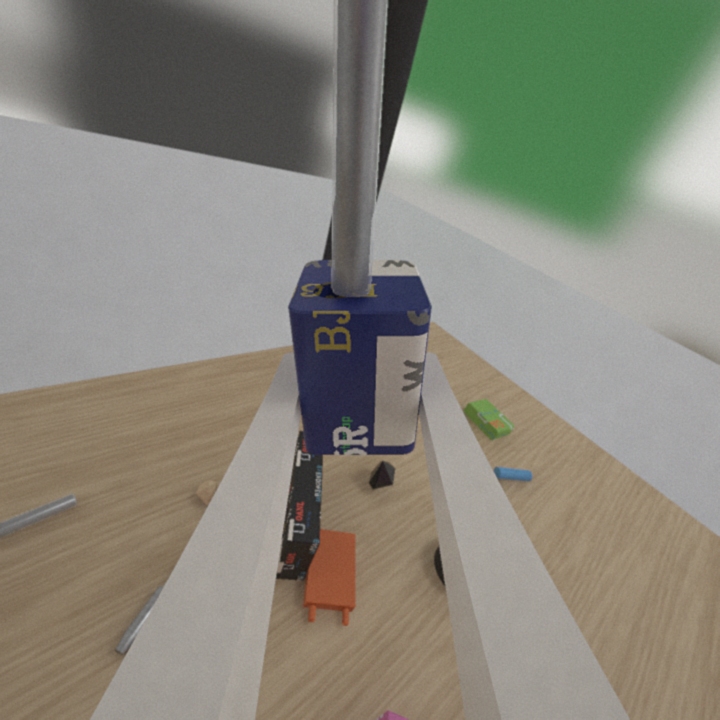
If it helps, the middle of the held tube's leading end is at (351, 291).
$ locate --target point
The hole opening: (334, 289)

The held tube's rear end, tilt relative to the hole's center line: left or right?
right
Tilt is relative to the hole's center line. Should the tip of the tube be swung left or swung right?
It should be swung right.
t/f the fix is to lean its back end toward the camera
true
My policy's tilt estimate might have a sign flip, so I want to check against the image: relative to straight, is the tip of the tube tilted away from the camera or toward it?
The tip is tilted toward the camera.
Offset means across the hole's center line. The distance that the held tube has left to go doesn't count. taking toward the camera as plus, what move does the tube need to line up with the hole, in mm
-3 mm
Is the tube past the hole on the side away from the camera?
No
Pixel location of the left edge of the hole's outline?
(313, 290)
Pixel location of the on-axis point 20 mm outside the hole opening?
(330, 197)
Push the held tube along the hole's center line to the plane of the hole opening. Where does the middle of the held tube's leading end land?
(351, 294)
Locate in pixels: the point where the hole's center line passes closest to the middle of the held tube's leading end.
(334, 287)
